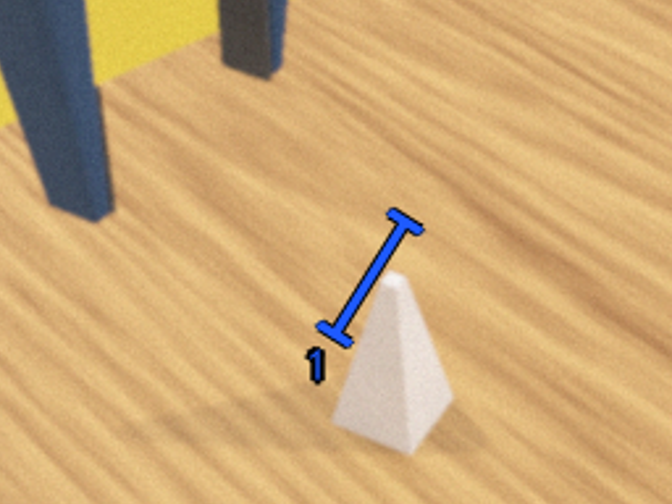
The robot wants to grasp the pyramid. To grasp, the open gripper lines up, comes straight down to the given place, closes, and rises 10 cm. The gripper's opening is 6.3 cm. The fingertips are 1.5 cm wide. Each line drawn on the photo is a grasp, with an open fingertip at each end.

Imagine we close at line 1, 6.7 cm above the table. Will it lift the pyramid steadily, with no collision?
No
